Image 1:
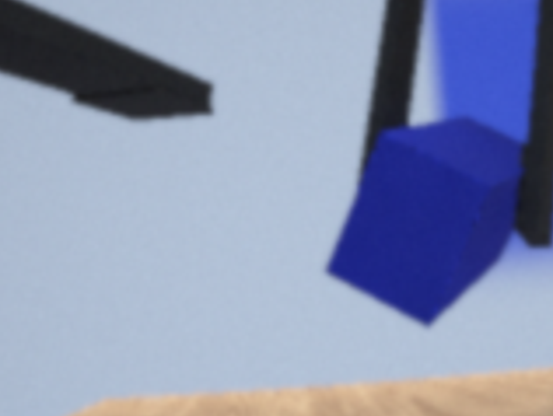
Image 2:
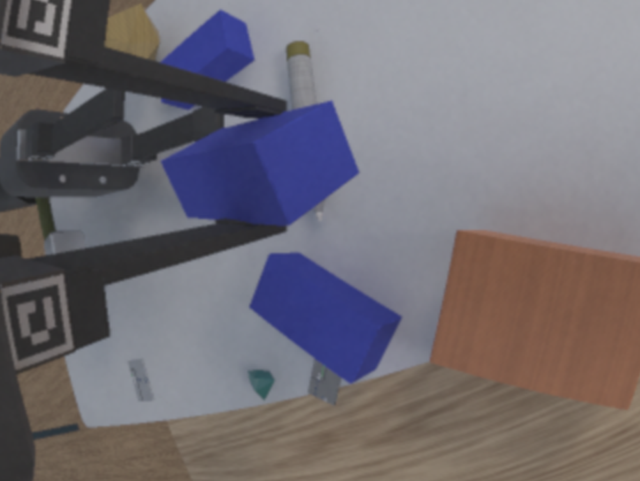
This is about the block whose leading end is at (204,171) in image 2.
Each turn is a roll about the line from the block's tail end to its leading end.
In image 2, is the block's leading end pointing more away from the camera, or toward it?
away
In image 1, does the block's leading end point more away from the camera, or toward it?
toward
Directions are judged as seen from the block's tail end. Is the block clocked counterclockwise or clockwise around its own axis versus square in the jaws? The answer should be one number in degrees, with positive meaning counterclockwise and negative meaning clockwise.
26
